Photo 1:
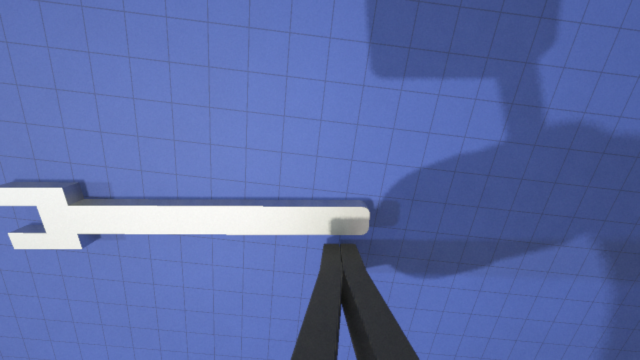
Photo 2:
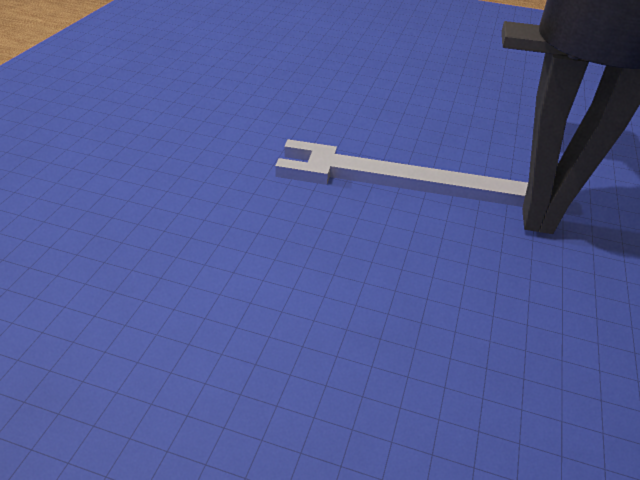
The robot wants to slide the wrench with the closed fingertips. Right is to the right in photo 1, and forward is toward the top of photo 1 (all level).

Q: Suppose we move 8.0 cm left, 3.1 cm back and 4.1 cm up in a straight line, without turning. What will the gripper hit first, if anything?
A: Nothing
